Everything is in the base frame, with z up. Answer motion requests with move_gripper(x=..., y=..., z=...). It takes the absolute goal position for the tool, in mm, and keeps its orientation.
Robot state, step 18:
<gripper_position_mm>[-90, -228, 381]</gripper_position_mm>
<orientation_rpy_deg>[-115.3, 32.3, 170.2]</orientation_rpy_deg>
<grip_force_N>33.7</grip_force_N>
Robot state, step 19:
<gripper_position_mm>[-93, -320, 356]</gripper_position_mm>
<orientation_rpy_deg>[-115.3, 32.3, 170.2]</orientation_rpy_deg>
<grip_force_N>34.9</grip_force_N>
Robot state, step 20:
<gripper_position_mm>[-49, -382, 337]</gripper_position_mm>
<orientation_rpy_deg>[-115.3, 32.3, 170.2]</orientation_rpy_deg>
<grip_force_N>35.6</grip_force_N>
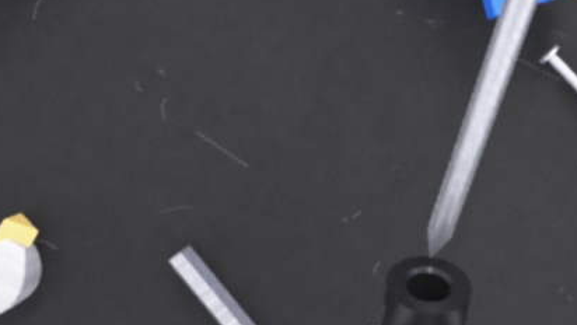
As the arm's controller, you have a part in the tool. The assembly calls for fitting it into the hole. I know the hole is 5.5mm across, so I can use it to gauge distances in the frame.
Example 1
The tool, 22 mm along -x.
move_gripper(x=-71, y=-382, z=337)

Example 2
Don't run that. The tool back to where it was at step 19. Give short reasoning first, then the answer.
Now at [-49, -382, 337]
Move by [-44, 62, 19]
x: -49 - 44 = -93
y: -382 + 62 = -320
z: 337 + 19 = 356
Answer: move_gripper(x=-93, y=-320, z=356)
